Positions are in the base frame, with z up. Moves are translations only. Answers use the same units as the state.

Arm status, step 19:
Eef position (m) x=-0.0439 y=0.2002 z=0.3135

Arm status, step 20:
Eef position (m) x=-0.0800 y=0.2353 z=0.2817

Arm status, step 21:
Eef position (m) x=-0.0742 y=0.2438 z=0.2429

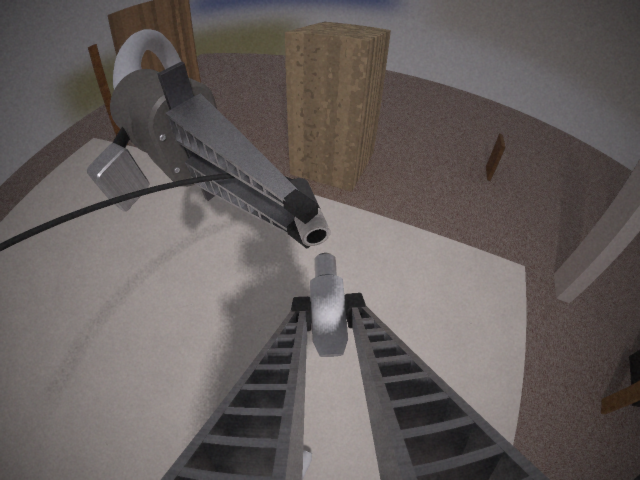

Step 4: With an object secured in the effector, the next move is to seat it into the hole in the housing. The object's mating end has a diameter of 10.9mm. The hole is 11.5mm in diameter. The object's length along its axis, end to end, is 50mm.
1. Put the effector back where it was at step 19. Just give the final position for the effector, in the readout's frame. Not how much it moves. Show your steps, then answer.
Now at x=-0.0742 y=0.2438 z=0.2429
Move by x=0.0303 y=-0.0436 z=0.0706
x: -0.0742 + 0.0303 = -0.0439
y: 0.2438 - 0.0436 = 0.2002
z: 0.2429 + 0.0706 = 0.3135
Answer: x=-0.0439 y=0.2002 z=0.3135

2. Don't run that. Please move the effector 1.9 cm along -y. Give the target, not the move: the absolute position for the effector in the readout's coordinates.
x=-0.0742 y=0.2248 z=0.2429
